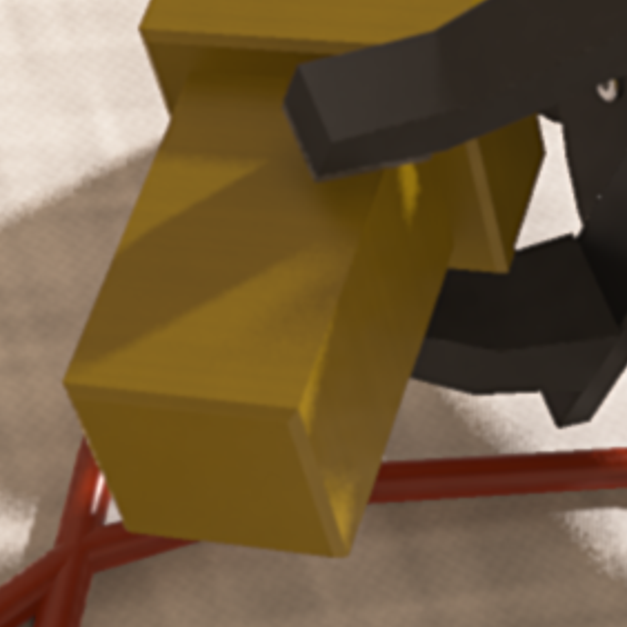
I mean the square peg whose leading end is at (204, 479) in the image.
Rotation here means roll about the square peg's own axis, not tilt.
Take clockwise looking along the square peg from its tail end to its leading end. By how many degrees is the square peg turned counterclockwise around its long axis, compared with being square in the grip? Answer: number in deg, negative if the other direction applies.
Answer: -27
